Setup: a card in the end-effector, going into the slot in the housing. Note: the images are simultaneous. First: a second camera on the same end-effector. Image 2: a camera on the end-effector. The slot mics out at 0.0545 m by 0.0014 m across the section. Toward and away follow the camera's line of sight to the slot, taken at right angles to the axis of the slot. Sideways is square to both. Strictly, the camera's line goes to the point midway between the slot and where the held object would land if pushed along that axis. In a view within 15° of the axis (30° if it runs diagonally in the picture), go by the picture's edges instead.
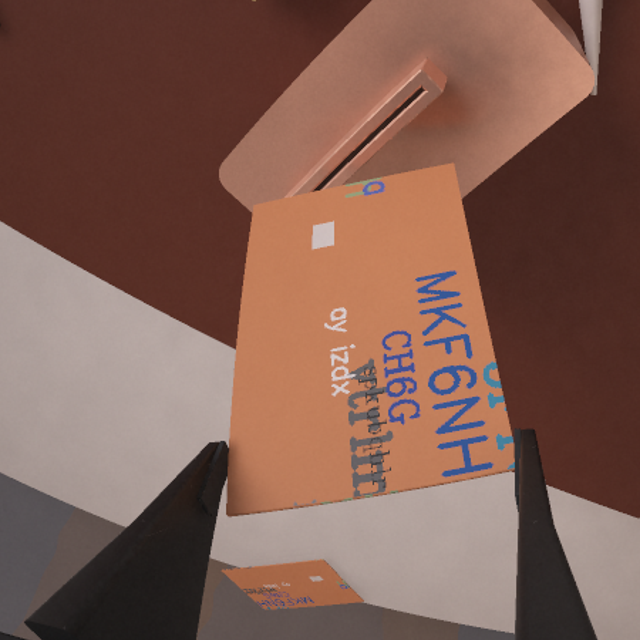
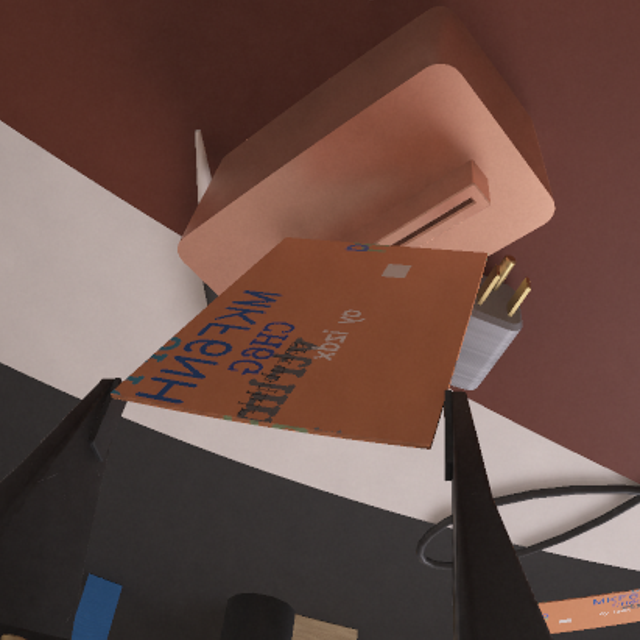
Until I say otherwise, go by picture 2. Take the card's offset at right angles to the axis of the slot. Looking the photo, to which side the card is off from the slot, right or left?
Left

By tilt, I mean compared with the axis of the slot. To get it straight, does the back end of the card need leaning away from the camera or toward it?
Away from the camera

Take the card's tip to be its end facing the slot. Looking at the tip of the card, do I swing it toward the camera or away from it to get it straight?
Toward

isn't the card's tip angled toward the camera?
no

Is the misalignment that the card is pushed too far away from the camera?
No

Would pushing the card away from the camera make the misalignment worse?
No

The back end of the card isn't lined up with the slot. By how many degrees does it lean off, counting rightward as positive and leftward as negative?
-11°

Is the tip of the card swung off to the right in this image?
Yes.

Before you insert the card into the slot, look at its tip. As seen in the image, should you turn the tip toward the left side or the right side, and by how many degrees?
The left side, 11 degrees

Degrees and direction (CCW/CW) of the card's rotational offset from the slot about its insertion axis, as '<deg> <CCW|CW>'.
35 CW

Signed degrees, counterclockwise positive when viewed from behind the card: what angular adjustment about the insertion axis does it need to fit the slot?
+35

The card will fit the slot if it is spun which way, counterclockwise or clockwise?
counterclockwise
